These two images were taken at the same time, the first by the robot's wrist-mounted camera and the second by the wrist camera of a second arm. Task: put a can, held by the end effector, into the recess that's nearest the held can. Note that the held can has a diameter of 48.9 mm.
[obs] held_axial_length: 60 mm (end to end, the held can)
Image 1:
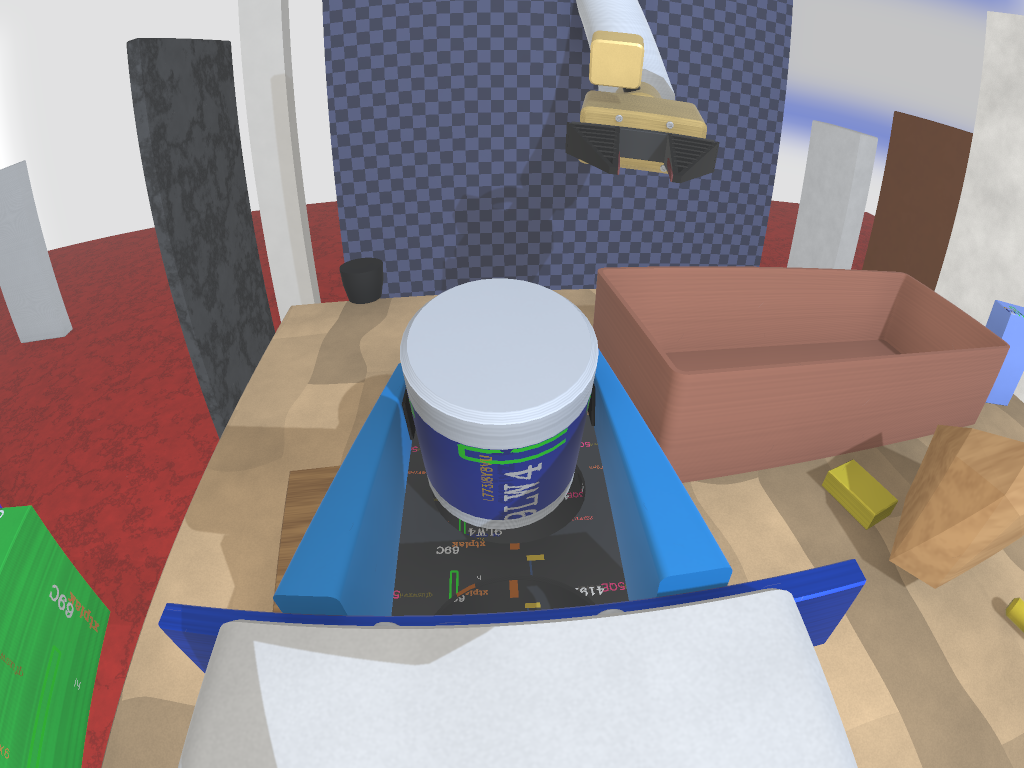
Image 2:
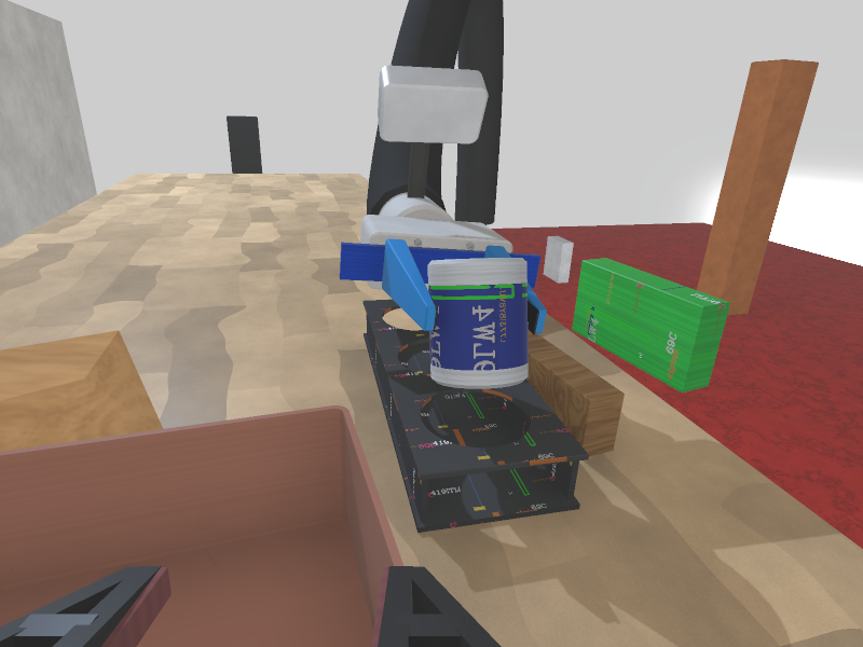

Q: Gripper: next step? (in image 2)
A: Tilt the can's tail end 5 degrees to the right and 16 degrees toward the viewer, pivoting on its lower end. Shift the can 7.6 mm toward the viewer. Then push it straight in.
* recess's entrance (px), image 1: (509, 484)
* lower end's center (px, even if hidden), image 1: (500, 464)
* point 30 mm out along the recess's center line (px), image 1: (508, 418)
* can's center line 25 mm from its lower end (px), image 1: (499, 421)
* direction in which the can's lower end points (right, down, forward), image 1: [-0.01, 0.63, 0.77]
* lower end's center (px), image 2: (479, 379)
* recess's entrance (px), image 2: (475, 414)
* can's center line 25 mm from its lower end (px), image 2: (478, 329)
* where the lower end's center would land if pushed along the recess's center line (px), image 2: (477, 406)
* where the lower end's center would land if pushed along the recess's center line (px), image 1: (500, 498)
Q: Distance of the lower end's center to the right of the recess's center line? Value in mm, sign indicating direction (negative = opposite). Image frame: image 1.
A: -2.9
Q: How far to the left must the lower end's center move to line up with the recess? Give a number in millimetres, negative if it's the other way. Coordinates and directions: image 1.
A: -2.9
